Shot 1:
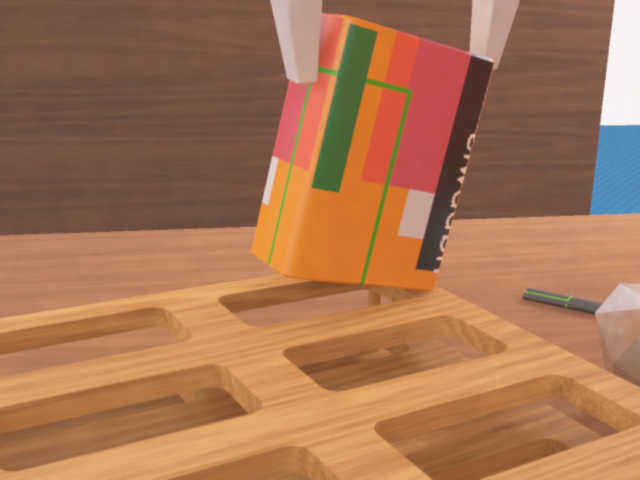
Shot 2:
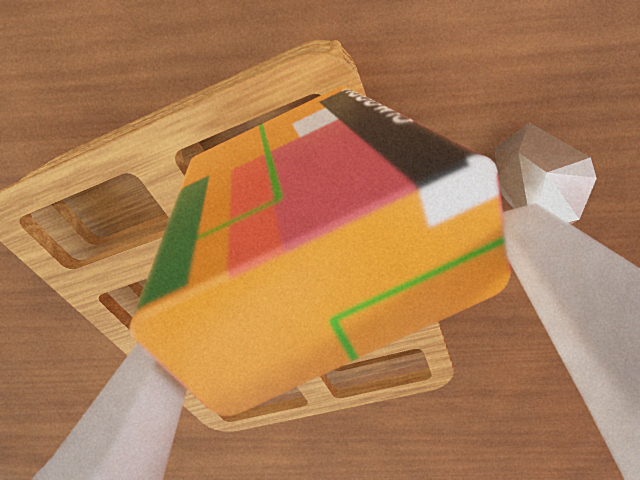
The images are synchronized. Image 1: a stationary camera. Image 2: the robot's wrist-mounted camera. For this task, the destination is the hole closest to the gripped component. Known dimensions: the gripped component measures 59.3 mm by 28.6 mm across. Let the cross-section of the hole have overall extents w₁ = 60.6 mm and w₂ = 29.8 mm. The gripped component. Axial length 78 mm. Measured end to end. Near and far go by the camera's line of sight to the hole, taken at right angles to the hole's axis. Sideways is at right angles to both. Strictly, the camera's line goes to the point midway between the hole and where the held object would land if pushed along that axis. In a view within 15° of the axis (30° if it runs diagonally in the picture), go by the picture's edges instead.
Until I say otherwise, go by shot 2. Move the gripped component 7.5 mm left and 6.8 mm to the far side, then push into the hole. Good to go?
No. Tilt the gripped component's rear end 10° left and 9° to the far side, pivoting on its leading end. Then make that move, and guide it straight in.
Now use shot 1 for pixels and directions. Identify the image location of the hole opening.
x=316, y=296
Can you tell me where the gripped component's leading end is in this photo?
x=343, y=272
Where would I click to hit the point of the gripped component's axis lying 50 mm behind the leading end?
x=380, y=124
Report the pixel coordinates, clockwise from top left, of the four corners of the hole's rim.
x=212, y=297, x=369, y=270, x=418, y=296, x=251, y=329
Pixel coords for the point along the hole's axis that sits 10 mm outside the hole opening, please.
x=316, y=268
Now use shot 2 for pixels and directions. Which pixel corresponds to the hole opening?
x=262, y=161
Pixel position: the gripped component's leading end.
x=285, y=159
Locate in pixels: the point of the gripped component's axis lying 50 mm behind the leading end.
x=309, y=226
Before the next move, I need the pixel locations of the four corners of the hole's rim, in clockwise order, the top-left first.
x=169, y=154, x=323, y=89, x=353, y=168, x=213, y=218
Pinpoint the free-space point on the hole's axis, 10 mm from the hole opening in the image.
x=257, y=172
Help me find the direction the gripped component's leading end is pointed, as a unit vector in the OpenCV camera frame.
[-0.21, -0.49, 0.85]
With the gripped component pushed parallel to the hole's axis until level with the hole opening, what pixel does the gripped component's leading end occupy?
x=287, y=152
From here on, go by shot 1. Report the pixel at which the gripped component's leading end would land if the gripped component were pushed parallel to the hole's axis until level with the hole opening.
x=343, y=292
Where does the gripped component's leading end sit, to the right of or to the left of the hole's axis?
Right
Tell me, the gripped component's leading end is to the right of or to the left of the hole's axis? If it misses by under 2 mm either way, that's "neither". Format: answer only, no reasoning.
Right
